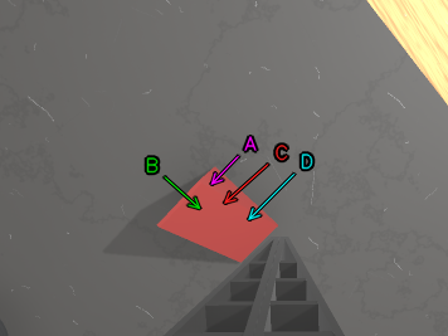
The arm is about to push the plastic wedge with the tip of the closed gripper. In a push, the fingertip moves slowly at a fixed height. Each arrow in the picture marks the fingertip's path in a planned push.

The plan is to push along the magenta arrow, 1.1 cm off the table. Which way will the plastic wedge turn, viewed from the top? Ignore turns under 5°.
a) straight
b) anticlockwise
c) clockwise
b
